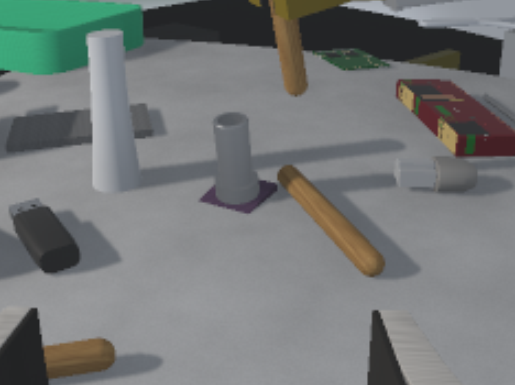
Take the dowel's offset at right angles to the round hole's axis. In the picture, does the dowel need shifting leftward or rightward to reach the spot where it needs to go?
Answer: It needs shifting leftward.
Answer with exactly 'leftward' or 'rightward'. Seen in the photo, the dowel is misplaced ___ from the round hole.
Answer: rightward
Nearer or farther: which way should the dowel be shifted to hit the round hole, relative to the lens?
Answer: Nearer
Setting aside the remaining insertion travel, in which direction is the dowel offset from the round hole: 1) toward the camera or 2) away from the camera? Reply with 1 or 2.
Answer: 2
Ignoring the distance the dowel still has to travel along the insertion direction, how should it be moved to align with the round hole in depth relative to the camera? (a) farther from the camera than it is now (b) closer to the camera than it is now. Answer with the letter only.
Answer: b
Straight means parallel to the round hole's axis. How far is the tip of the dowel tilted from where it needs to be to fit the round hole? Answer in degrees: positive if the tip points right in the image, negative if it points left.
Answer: +6°
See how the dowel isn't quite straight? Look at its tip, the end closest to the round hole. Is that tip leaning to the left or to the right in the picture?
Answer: Right
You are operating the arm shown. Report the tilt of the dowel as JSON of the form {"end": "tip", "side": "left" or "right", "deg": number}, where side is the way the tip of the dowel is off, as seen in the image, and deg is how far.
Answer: {"end": "tip", "side": "right", "deg": 6}
